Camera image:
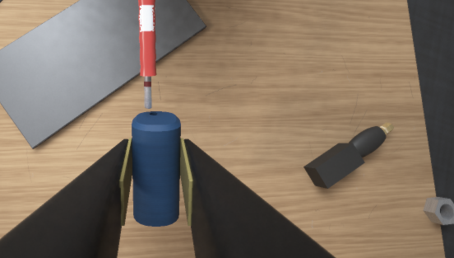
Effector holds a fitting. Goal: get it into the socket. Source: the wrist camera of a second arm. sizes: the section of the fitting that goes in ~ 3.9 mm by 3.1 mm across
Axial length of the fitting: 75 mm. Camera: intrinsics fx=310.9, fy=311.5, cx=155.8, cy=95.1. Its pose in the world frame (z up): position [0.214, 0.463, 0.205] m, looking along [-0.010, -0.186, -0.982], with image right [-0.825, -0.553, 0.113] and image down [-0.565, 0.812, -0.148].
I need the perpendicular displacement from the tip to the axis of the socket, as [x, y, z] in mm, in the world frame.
[-1.3, -2.6, -3.2]
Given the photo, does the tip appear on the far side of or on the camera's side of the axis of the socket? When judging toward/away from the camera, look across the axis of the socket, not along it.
camera's side
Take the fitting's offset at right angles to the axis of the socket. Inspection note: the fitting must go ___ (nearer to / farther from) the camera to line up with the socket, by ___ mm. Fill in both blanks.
Farther from, 3.7 mm
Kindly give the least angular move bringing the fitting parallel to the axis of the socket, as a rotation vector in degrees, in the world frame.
[0, -1, -1]
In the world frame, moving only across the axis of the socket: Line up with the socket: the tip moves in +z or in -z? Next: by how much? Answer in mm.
-z, 3.2 mm
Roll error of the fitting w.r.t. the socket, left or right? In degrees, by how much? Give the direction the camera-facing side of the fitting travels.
Hard to tell from this view: probably between 16° left and 35° right. A closer look or another angle would help.
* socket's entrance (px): (154, 113)
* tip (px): (149, 107)
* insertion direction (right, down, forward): [0.00, 0.97, 0.23]
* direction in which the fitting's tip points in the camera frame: [0.02, 0.98, 0.22]
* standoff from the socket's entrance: 3.8 mm
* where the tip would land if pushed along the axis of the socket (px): (149, 116)
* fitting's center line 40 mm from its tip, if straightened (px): (148, 9)
